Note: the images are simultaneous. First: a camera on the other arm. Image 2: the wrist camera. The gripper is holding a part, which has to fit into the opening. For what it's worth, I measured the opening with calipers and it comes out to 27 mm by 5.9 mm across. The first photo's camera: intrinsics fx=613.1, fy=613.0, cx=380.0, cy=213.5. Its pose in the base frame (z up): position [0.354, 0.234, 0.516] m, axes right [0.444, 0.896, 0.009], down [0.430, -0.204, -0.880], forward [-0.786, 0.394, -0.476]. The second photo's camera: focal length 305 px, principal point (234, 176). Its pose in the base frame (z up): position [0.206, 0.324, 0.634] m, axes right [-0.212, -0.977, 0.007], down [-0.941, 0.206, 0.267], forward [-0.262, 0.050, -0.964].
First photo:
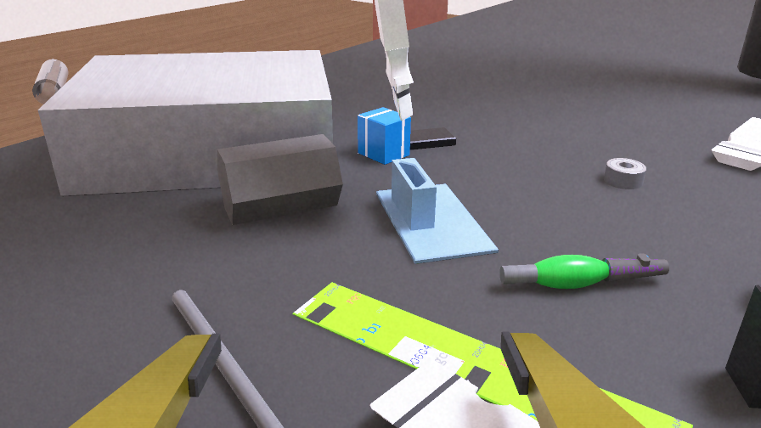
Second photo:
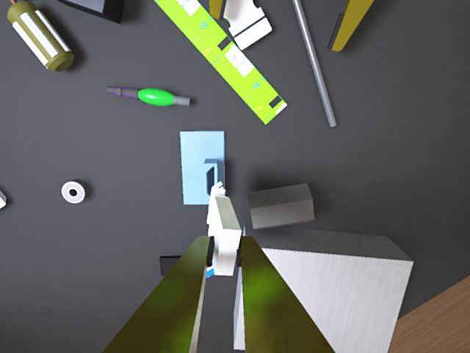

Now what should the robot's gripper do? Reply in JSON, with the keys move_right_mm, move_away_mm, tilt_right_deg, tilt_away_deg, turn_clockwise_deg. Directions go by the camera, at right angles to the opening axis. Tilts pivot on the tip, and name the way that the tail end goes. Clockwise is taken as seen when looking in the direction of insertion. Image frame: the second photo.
{"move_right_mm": -4.8, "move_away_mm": -1.5, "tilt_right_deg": -9, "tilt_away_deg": -2, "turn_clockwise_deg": -10}
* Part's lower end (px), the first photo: (403, 110)
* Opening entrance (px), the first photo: (413, 172)
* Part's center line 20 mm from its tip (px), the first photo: (397, 62)
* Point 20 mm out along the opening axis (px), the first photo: (415, 129)
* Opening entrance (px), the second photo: (210, 183)
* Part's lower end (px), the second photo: (214, 198)
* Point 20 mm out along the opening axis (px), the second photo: (208, 191)
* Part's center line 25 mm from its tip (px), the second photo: (218, 213)
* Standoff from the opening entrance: 27.8 mm
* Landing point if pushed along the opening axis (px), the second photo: (216, 186)
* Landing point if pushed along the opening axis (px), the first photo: (402, 171)
